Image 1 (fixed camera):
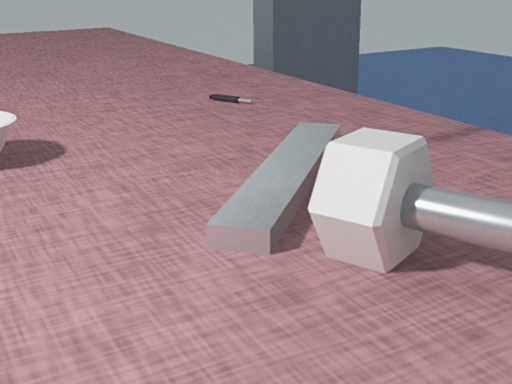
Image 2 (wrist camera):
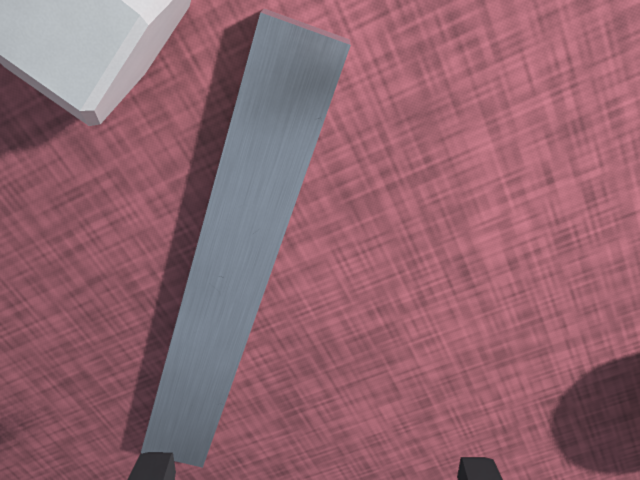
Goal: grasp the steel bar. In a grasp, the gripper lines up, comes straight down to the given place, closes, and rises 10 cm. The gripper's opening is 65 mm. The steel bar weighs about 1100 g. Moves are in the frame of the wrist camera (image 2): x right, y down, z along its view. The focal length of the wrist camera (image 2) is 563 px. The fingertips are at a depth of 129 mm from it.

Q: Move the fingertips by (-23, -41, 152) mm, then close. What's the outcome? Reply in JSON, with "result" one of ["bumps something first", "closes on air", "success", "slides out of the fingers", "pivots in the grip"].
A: {"result": "bumps something first"}

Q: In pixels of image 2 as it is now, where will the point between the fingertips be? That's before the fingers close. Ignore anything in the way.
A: (271, 261)

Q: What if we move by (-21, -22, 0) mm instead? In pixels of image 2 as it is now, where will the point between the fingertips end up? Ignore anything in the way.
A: (223, 367)

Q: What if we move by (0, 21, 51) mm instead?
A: (317, 466)

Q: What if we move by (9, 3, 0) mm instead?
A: (356, 479)

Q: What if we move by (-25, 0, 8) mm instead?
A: (215, 451)
